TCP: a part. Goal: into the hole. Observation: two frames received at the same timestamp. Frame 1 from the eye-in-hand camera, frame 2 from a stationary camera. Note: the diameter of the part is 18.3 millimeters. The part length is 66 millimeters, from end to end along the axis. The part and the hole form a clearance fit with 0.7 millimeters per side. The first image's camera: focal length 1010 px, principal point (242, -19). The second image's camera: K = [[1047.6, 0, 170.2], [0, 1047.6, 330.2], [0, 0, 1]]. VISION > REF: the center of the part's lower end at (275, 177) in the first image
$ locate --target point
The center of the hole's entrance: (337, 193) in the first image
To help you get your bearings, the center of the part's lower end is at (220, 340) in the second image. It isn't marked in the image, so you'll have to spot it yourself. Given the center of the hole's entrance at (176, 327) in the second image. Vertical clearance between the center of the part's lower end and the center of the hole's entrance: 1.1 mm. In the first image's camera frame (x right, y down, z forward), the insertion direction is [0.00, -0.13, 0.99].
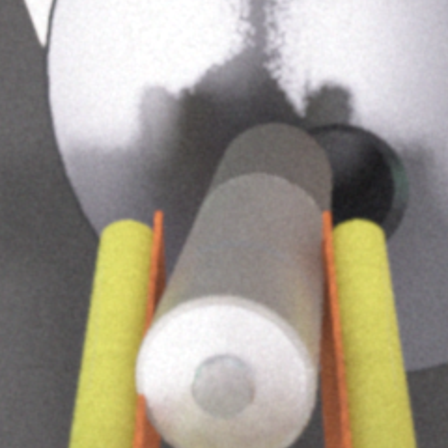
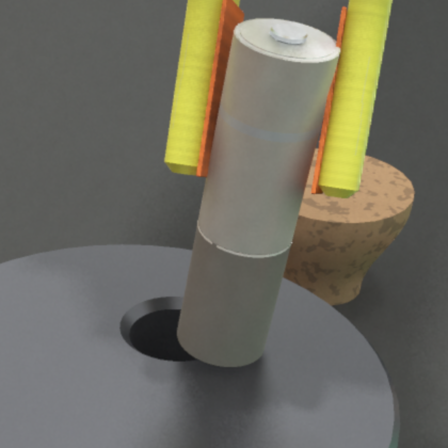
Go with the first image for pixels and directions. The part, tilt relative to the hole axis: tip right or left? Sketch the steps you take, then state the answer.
Tip at (275, 177)
50 mm back along its center line: (241, 315)
If it were straight, that would be at (289, 315)
The difference has a component of 47.6 px left
At about 8.7 px/mm, that's 47.6 / 8.7 = 5.5 mm
Its tail end leans asin(5.5 / 50) = 6° that way, so its tip points right
Final answer: right

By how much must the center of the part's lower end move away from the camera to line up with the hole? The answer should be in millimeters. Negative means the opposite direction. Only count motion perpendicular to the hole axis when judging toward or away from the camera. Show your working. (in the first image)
The first image: tip at (275, 177), hole at (337, 193)
The second image: tip at (220, 340), hole at (176, 327)
Let g be the gap along the axis, d the offset away from the first image's camera, and s the offset to the right in the first image
s ≈ -9.4 mm
In the first image it looks -5.0 mm out along the axis: 0.34 g + 0.94 d + 0.08 s = -5.0
In the second image it looks -2.1 mm out along the axis: 0.82 g + 0.57 d + 0.02 s = -2.1
Solving: g = 1.1 mm, d = -4.9 mm
Final answer: 4.9
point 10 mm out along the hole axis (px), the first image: (343, 214)
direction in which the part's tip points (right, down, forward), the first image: [0.11, -0.13, 0.99]
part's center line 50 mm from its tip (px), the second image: (269, 118)
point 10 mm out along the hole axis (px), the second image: (178, 287)
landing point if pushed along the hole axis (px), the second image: (220, 344)
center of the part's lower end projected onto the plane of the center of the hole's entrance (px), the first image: (275, 175)

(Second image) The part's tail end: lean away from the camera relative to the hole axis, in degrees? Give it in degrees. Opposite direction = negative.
-1
